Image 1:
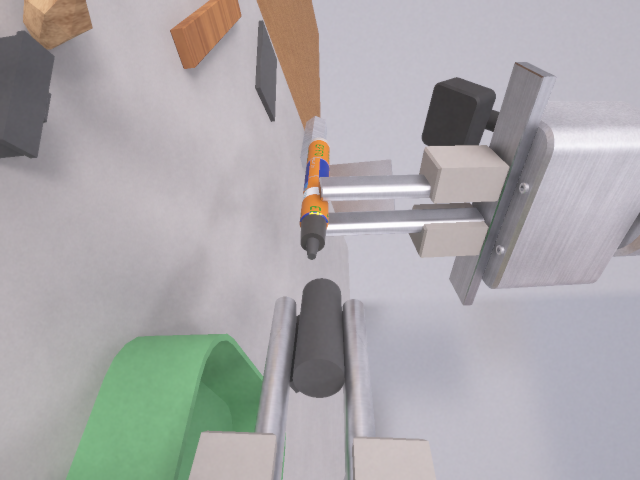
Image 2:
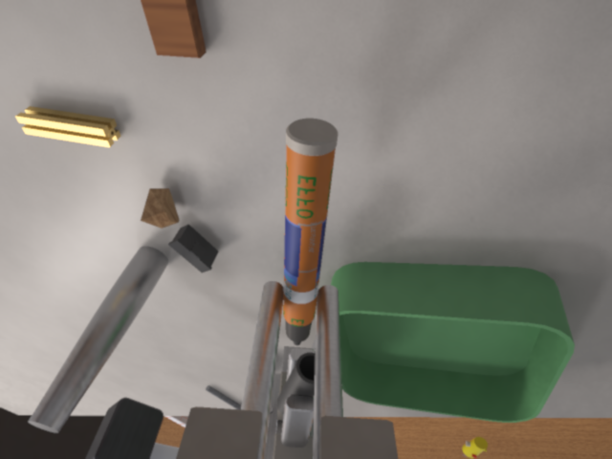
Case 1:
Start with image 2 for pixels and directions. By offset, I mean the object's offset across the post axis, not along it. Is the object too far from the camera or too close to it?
Too close to the camera, by 4.2 mm.

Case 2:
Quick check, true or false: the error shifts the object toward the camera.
True

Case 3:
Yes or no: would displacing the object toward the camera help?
No

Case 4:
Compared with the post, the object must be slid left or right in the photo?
Left

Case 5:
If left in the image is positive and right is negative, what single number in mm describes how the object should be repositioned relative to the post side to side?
+7.7 mm

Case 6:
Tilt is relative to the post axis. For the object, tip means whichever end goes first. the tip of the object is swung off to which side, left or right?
right

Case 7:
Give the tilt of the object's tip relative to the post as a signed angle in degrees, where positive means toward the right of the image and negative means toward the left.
+11.5°

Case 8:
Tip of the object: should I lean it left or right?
Left.
